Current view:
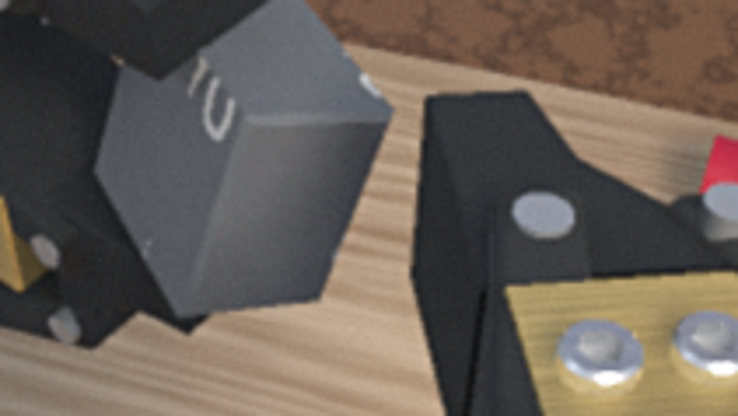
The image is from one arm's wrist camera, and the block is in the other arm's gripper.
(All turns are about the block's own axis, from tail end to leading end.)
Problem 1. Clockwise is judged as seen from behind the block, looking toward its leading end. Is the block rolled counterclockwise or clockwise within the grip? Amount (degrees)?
counterclockwise, 20 degrees
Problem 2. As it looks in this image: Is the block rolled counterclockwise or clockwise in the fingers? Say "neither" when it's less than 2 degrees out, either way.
clockwise
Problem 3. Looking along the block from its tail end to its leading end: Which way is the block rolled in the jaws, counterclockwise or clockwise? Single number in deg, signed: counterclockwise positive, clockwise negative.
20
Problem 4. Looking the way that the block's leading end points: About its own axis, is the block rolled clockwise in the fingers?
no
